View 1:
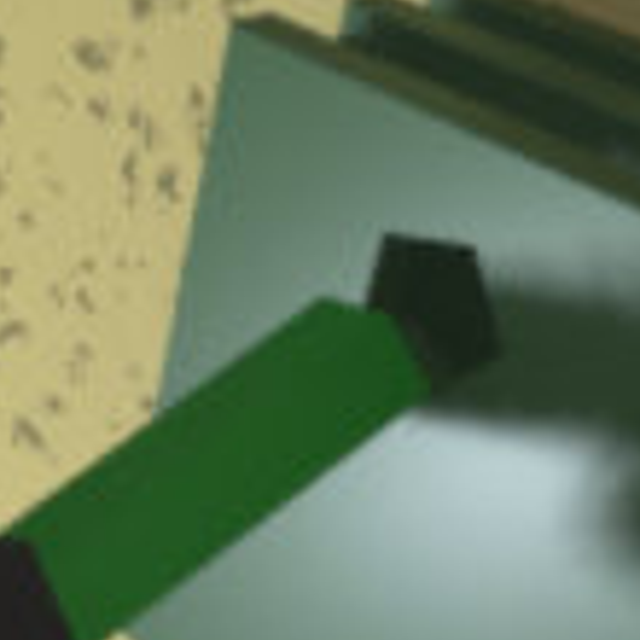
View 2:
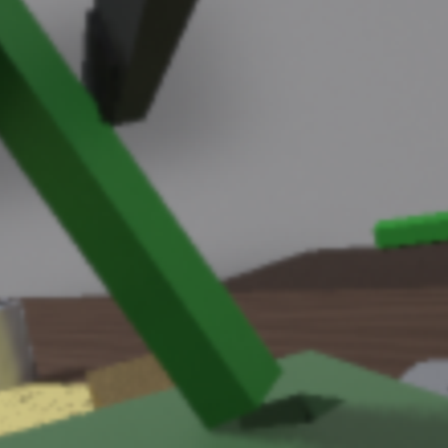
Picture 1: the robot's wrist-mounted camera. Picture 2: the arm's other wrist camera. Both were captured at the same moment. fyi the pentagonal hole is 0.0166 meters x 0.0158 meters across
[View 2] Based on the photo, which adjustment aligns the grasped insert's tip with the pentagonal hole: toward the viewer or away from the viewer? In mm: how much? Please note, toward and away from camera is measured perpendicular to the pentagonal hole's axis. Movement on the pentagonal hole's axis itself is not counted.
0.8 mm toward

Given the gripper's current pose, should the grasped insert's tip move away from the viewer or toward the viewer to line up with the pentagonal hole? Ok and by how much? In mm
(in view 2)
0.8 mm toward

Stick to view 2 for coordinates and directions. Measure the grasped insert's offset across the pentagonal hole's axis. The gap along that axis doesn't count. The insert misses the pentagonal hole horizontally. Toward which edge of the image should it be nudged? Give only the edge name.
right

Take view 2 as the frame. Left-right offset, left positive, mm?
6.1 mm

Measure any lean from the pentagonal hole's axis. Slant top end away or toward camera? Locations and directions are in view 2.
away

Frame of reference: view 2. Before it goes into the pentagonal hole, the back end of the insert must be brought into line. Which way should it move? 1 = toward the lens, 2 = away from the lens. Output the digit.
2
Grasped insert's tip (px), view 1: x=371, y=355
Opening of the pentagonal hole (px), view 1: x=427, y=311
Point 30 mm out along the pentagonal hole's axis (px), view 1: x=190, y=390
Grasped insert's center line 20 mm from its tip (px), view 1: x=215, y=471
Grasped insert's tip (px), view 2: x=240, y=398
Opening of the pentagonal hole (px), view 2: x=286, y=410
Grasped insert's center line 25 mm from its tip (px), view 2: x=142, y=259
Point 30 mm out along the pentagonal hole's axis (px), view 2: x=239, y=208
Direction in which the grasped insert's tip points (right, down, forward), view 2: [0.58, 0.81, 0.07]
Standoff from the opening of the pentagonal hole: 2.9 mm
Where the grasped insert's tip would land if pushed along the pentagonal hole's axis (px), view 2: x=244, y=417
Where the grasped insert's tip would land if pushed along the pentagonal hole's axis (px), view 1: x=391, y=348

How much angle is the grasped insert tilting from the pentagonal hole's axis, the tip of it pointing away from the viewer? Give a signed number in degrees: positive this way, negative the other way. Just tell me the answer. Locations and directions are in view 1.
-16
